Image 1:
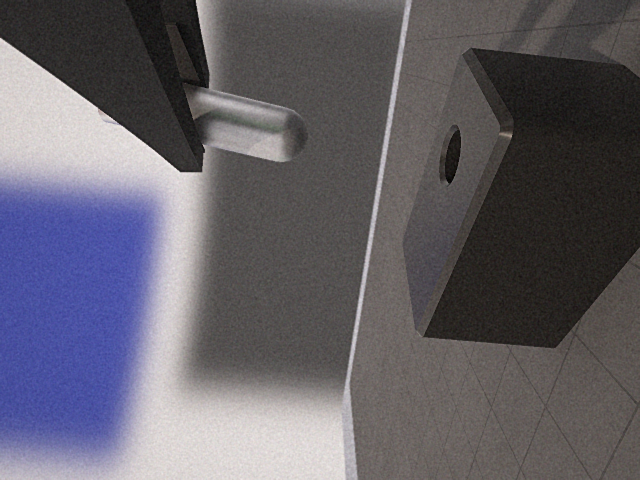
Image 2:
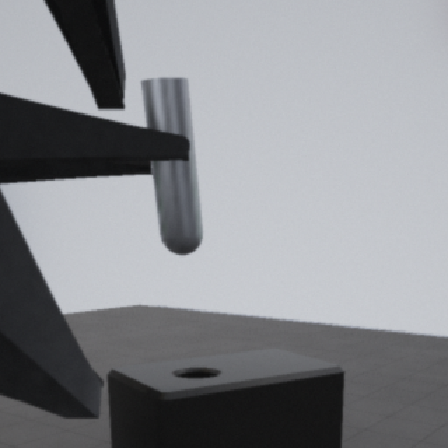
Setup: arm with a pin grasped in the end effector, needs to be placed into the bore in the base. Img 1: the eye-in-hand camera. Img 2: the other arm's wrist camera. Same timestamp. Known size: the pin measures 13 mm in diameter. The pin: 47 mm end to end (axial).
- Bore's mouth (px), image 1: [449, 156]
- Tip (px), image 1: [306, 141]
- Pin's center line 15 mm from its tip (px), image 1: [245, 126]
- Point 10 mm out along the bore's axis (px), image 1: [410, 152]
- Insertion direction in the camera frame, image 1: [0.99, 0.09, 0.04]
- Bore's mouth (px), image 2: [197, 372]
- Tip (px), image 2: [184, 254]
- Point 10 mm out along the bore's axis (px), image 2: [196, 341]
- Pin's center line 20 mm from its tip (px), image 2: [176, 184]
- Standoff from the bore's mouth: 36.3 mm
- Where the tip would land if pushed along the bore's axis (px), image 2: [187, 371]
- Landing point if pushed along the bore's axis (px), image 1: [453, 155]

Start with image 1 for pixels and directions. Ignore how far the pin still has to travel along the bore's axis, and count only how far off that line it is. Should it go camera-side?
No.

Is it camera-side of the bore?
Yes.

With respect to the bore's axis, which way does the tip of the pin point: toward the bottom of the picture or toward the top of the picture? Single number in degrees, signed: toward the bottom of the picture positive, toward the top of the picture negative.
7

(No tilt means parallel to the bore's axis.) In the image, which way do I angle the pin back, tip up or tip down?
Tip up

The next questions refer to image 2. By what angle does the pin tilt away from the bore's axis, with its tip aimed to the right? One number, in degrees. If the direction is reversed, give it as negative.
5

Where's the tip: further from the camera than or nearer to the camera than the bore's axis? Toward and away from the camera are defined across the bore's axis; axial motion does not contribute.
Further

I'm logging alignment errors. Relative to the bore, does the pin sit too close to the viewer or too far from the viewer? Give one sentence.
It sits too far from the viewer.
